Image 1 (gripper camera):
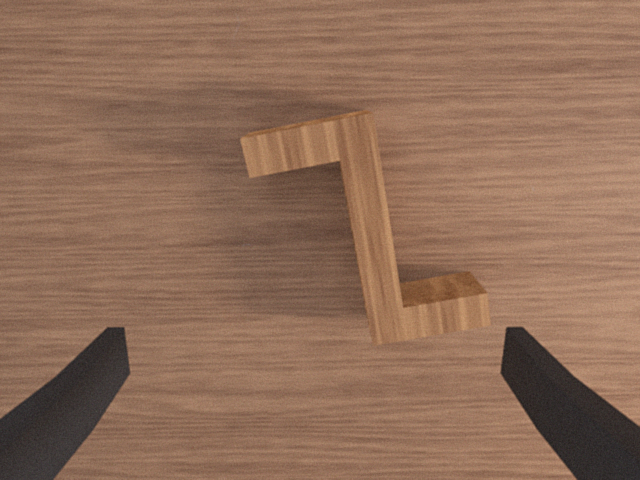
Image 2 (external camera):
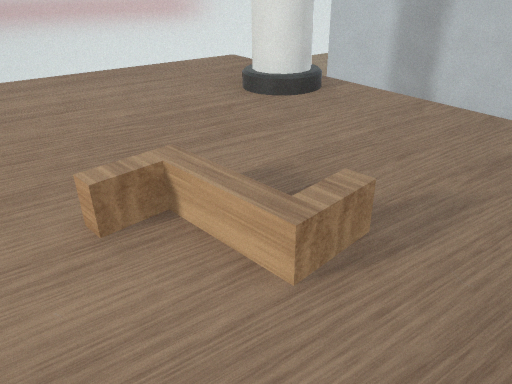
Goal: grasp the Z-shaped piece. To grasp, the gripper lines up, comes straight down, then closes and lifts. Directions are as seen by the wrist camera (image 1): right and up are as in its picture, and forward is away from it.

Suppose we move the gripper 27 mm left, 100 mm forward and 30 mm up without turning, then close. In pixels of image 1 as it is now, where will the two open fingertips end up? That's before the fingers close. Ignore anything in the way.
(154, 234) and (362, 234)

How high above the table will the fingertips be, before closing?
18 mm

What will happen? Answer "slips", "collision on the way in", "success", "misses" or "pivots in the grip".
collision on the way in

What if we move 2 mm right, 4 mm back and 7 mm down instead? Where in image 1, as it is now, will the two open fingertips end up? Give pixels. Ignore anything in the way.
(131, 384) and (518, 383)

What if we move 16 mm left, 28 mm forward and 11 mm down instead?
(111, 364) and (417, 364)
